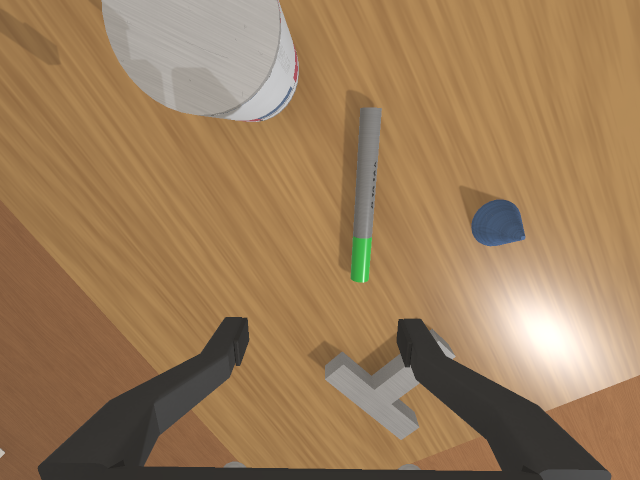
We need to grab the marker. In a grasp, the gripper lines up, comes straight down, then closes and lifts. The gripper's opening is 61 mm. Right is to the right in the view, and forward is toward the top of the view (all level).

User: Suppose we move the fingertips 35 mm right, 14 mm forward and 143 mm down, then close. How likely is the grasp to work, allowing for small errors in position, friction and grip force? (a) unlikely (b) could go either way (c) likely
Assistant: b

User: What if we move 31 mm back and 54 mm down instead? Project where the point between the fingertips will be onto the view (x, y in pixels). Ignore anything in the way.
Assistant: (322, 321)

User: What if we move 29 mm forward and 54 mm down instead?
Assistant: (323, 224)

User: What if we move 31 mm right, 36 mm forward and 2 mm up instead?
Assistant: (406, 248)

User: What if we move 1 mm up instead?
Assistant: (322, 330)
